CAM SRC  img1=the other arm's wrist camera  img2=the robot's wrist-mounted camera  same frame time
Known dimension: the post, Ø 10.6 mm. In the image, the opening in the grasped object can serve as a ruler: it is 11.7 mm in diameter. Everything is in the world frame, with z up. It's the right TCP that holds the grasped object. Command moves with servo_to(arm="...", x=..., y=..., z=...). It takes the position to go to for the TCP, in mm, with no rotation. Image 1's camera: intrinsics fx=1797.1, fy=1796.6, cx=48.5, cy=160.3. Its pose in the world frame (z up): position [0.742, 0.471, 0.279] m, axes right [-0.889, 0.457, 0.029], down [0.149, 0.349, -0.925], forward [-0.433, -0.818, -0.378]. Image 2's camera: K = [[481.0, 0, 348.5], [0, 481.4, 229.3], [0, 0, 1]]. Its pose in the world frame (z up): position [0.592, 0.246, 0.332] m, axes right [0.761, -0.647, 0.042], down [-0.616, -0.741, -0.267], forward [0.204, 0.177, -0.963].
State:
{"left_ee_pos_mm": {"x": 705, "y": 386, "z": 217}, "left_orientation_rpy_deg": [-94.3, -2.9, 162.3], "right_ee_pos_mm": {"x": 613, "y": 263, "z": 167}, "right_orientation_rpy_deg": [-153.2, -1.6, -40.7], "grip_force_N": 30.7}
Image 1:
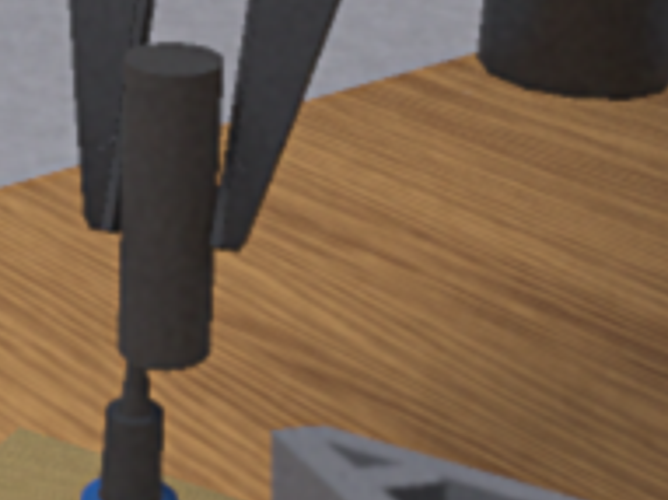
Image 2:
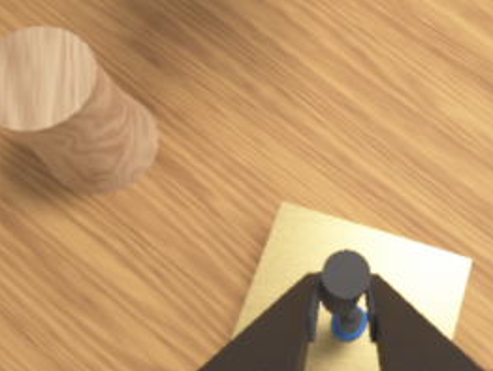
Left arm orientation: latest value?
[-94.3, -2.9, 162.3]
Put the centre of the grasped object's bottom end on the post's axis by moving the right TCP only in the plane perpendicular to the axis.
servo_to(arm="right", x=613, y=255, z=167)
